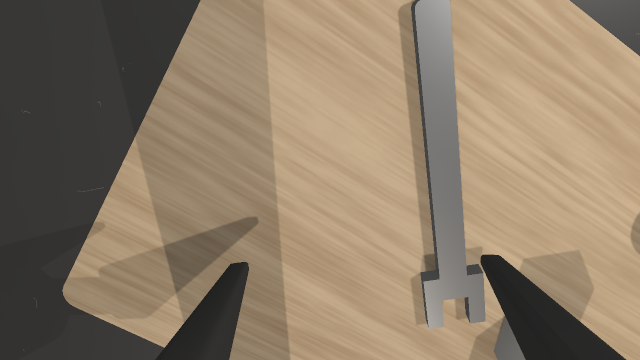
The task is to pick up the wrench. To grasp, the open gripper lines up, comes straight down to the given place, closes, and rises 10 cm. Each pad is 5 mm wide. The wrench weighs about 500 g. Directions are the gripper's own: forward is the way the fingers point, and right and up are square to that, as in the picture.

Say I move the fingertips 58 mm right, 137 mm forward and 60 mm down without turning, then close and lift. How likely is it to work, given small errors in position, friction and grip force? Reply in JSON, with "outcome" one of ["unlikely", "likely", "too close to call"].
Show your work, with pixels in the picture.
Open fingertips: (371, 221) and (491, 217)
Their height above the table: 6 mm
Way in: clear.
The fingers overlap it by 6 mm from their tips.
Width at the pads: 20 mm
Once gripped, the pads press on it head-on.
Weight: about 500 g
Center of mass: (445, 198), 16 mm horizontally from the middle of where it's gripped
The pads can hold that.
Answer: {"outcome": "likely"}
